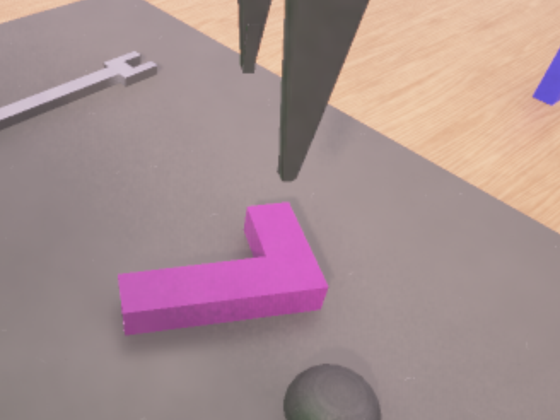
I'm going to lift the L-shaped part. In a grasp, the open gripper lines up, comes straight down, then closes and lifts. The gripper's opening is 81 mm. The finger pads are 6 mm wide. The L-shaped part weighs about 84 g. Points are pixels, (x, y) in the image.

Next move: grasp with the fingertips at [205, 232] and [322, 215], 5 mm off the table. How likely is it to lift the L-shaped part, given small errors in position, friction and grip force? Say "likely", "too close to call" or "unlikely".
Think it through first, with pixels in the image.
Way in: clear.
The fingers overlap it by 16 mm from their tips.
Width at the pads: 27 mm
Once gripped, the pads press on it head-on.
Weight: about 84 g
Center of mass: [236, 276], 56 mm horizontally from the middle of where it's gripped
The pads can hold that.
Answer: likely
